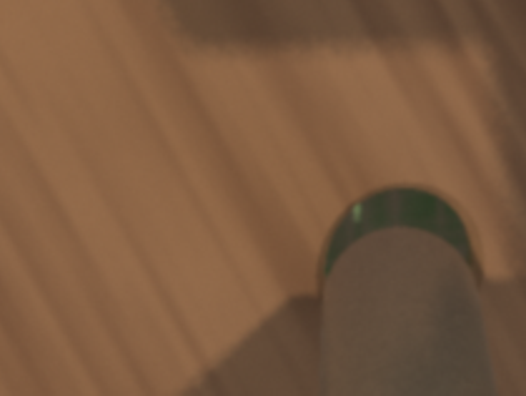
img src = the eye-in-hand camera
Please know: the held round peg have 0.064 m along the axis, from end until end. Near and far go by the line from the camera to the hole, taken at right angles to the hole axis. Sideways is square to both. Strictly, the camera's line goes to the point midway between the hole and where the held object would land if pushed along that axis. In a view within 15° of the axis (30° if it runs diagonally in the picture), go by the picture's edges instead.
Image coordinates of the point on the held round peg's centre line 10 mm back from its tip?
(404, 354)
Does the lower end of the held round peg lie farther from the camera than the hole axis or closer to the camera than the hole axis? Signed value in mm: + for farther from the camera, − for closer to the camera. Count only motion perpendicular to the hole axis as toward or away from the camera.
1
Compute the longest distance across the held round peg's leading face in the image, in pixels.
117
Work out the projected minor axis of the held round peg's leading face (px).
116
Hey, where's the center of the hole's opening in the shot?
(401, 268)
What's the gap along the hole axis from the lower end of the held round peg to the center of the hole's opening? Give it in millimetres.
3 mm
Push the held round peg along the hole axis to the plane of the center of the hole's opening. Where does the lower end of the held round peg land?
(393, 277)
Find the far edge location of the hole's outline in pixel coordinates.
(428, 337)
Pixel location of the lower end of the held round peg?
(399, 294)
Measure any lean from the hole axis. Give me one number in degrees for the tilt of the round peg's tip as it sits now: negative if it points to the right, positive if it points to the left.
-9.1°
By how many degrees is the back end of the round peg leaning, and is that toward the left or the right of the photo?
9.1°, toward the left.
